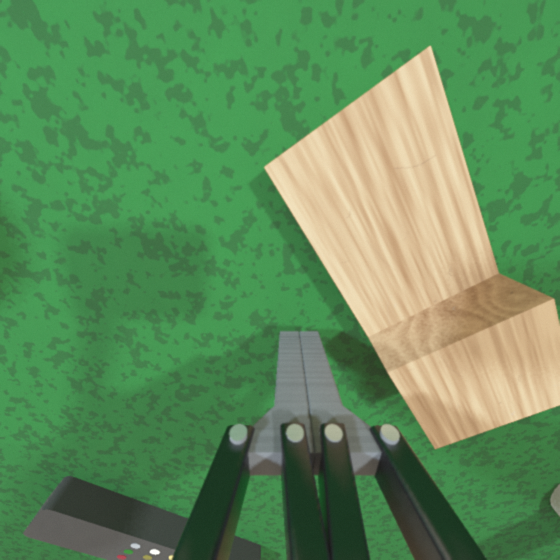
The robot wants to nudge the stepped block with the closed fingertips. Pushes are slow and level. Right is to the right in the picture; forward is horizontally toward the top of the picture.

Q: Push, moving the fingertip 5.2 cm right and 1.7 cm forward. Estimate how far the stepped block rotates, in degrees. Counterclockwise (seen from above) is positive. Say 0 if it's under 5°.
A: 0

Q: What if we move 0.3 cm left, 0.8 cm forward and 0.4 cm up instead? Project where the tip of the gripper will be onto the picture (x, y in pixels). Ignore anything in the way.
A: [294, 331]

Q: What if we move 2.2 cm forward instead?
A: [300, 299]
